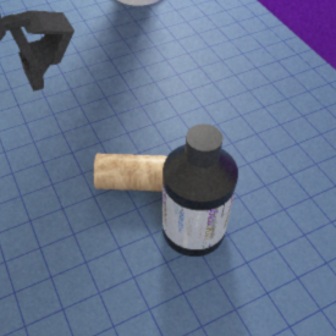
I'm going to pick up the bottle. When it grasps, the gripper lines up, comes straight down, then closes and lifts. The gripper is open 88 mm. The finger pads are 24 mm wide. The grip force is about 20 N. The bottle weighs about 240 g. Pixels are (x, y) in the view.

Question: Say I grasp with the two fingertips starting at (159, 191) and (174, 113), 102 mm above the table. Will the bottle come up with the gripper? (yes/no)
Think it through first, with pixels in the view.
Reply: Way in: clear.
The fingers overlap it by 7 mm from their tips.
They meet a corner or a slope.
That's too steep for friction to hold.
Answer: no
